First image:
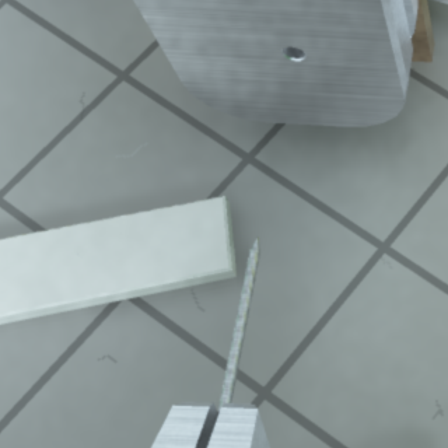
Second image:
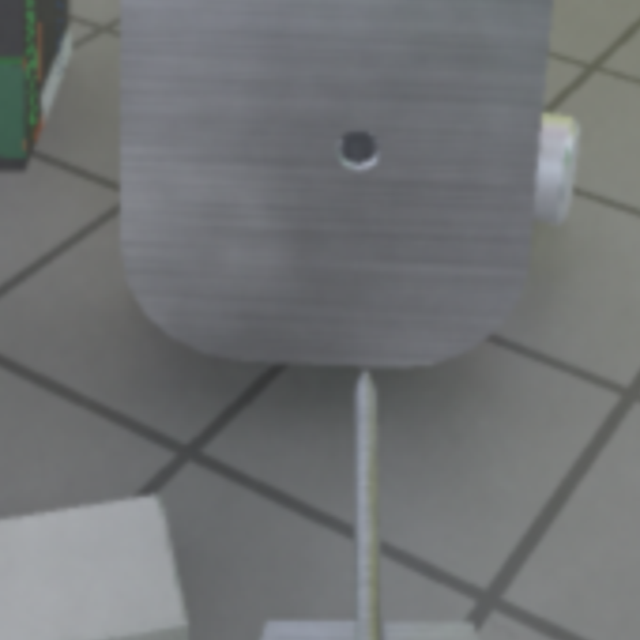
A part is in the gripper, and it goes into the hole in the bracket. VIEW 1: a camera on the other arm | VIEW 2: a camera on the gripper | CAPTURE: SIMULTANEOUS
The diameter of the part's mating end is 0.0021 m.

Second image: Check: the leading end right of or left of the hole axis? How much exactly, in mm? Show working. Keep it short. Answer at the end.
Leading end at (365, 371), hole at (358, 149)
Gap along the axis ≈ 44.3 mm
Pushed straight in, it lands at (368, 135)
Its miss has a component of 9.4 px right
Scale that way ≈ 8.2 px/mm
Offset = 9.4 / 8.2 = 1.1 mm
Answer: 1.1 mm right
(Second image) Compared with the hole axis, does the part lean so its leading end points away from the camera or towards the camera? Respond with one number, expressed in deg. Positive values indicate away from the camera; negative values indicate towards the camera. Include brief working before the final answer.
If it were straight, the part would be seen about 38° from end-on
It's seen about 37° from end-on
Its back end leans 38 - 37 = 1° towards the camera, so its leading end points away from the camera
Answer: 1
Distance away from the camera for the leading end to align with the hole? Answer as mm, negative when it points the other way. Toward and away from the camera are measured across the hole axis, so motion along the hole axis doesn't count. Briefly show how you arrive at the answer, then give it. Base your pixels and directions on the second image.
The second image: leading end at (365, 371), hole at (358, 149)
The first image: leading end at (257, 237), hole at (293, 54)
Let g be the gap along the axis, d the offset away from the second image's camera, and s the offset to the right in the second image
s ≈ 1.2 mm
In the second image it looks 20.8 mm out along the axis: 0.51 g + 0.86 d = 20.8
In the first image it looks 36.7 mm out along the axis: 0.86 g + 0.49 d - 0.18 s = 36.7
Solving: g = 44.0 mm, d = -1.9 mm
Answer: 1.9
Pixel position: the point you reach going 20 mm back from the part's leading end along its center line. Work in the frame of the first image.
(238, 334)
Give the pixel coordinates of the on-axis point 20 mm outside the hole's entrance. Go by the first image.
(277, 134)
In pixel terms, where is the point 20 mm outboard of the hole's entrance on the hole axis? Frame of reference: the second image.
(356, 243)
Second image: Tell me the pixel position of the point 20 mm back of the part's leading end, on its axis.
(366, 525)
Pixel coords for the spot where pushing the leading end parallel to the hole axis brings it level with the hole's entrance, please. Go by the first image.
(296, 49)
